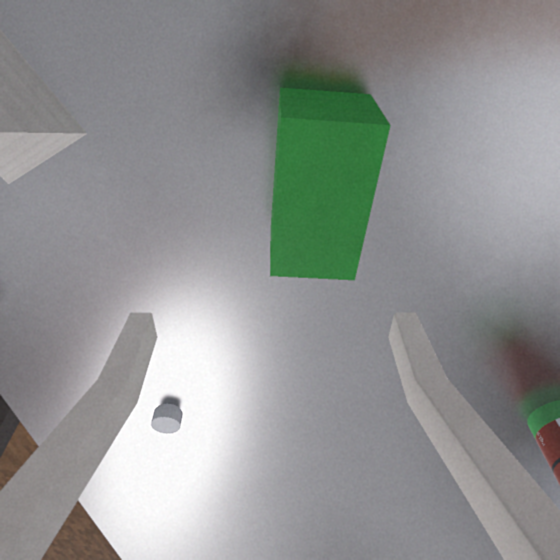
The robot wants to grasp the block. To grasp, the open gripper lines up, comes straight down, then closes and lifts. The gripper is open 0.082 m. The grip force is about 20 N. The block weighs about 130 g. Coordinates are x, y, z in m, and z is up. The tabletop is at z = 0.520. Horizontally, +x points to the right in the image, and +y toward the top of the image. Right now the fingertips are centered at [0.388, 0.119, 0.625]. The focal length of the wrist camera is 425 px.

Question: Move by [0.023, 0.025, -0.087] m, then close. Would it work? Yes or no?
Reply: Yes

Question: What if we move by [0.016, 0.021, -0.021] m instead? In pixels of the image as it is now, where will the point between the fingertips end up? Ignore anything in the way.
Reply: [318, 241]

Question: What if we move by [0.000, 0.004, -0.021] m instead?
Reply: [273, 280]

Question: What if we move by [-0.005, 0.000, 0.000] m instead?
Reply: [258, 326]
